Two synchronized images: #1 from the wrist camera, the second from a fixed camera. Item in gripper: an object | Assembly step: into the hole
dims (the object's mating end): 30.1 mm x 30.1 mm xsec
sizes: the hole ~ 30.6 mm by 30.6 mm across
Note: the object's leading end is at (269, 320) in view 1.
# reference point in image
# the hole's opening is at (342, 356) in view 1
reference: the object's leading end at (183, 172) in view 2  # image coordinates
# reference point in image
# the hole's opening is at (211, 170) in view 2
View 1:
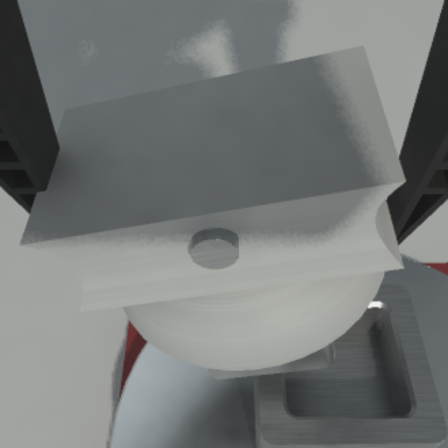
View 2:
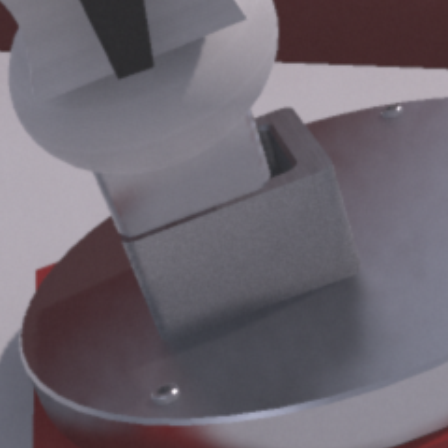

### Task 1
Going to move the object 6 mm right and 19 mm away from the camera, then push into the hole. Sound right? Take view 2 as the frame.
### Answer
No. Tilt the object's rear end 14° away from the camera, pivoting on its tip. Then make that move, and slide it straight in.
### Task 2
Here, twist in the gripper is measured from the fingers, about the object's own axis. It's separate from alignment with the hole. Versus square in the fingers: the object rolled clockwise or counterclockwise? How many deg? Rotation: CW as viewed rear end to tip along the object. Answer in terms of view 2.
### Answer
0°
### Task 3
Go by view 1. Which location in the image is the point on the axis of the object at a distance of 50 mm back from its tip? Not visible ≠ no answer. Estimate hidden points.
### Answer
(219, 183)
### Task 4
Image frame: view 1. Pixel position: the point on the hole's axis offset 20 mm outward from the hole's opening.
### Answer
(356, 316)
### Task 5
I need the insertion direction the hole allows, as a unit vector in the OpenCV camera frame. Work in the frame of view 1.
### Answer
[0.00, 0.64, 0.77]
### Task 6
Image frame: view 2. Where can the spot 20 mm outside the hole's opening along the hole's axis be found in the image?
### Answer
(182, 83)
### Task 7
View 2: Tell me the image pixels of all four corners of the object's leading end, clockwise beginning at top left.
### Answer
(106, 160), (237, 109), (270, 185), (125, 239)
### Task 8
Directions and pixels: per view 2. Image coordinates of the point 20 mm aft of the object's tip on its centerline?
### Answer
(151, 85)
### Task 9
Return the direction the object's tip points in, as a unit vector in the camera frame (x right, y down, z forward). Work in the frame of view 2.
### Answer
[0.35, 0.65, 0.67]
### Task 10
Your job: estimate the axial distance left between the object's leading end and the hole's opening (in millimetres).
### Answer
9 mm
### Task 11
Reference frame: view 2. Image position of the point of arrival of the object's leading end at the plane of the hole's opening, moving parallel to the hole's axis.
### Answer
(197, 211)
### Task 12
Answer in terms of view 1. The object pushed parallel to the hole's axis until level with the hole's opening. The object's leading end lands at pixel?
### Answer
(268, 337)
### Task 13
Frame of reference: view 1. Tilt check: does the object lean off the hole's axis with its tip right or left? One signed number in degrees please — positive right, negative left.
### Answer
+13
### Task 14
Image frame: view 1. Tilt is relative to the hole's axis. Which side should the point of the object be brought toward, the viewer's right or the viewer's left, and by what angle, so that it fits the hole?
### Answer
The viewer's left, 13°
